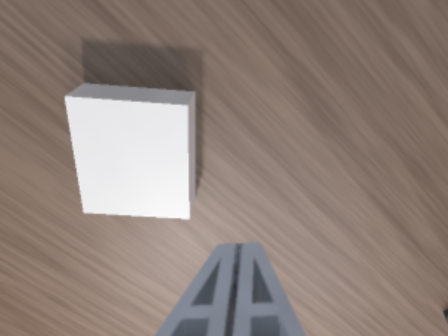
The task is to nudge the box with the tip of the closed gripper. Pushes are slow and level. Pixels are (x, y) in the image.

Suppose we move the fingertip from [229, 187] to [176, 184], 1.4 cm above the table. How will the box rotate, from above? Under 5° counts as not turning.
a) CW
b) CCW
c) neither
a
